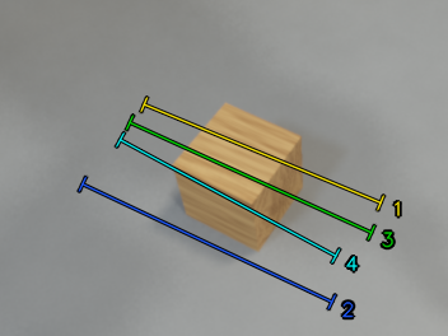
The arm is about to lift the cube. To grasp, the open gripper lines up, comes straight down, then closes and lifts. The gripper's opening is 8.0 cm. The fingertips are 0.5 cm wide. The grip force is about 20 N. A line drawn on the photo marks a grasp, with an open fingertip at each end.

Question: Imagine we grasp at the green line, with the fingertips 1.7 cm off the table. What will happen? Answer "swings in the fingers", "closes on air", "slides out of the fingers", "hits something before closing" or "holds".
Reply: holds
